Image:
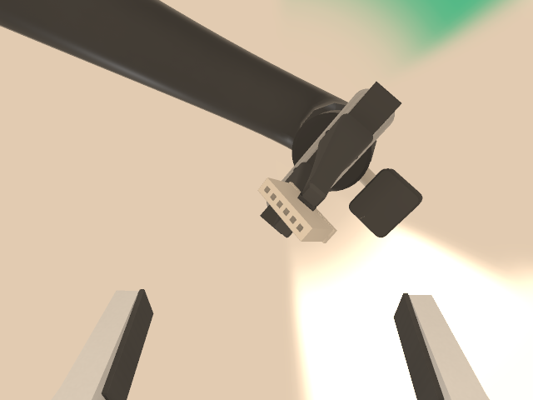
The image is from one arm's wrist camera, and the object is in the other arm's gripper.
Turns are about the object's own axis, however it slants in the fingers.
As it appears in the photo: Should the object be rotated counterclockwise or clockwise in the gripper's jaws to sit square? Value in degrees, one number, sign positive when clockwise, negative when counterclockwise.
3
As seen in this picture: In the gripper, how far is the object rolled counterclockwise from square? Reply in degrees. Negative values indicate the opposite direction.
3
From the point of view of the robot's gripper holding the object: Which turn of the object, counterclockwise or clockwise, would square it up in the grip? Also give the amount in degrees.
3° counterclockwise
